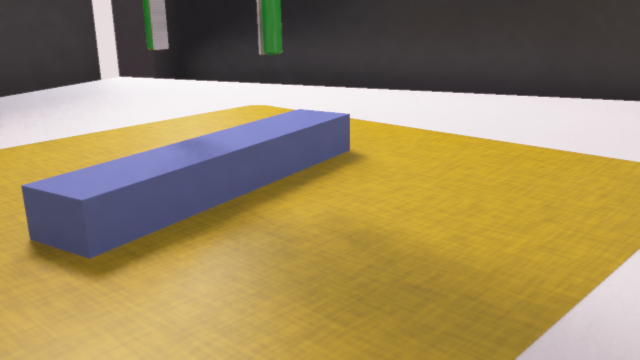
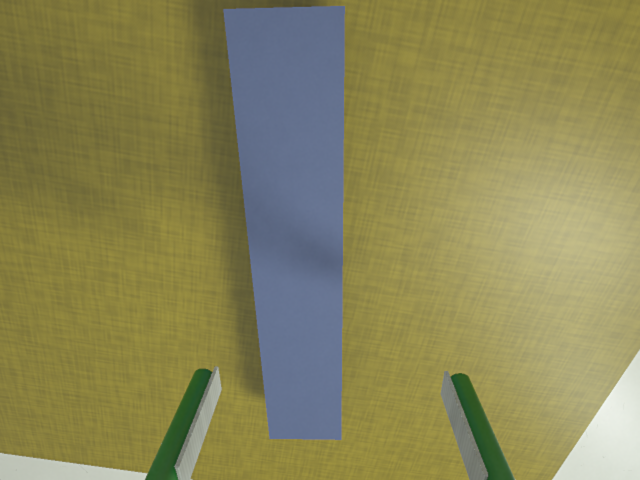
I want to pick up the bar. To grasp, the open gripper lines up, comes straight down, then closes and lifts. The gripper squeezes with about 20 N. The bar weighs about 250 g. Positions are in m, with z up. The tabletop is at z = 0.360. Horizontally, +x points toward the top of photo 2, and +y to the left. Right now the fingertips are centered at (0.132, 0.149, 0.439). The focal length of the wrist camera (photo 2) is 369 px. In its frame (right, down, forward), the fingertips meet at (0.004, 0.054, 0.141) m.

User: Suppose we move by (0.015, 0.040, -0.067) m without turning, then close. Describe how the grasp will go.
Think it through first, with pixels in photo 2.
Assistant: Open fingertips: (177, 260) and (335, 262)
Their height above the table: 0.012 m
Way in: a finger hits the bar at (336, 266).
Answer: A finger hits the bar on the way in.

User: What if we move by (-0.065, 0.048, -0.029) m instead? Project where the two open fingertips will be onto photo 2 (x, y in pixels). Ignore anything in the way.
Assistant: (159, 427) and (318, 430)

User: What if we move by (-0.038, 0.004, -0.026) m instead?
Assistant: (235, 396) and (408, 400)

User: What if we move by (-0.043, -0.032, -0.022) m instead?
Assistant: (307, 412) and (484, 416)

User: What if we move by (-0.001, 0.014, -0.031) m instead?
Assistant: (209, 328) and (393, 331)

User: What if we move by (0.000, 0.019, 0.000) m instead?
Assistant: (172, 376) and (392, 380)

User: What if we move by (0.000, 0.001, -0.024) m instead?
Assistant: (233, 338) and (426, 341)

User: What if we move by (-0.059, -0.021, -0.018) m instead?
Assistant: (284, 441) and (458, 445)

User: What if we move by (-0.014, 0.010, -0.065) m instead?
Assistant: (236, 309) and (388, 311)
